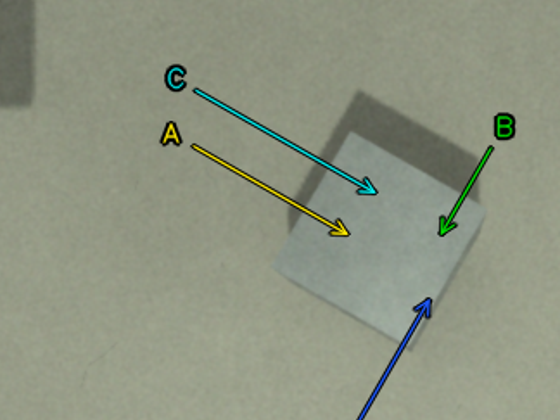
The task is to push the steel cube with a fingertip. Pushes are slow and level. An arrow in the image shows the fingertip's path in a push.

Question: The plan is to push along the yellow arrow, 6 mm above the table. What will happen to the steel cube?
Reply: It slides along with almost no turn.
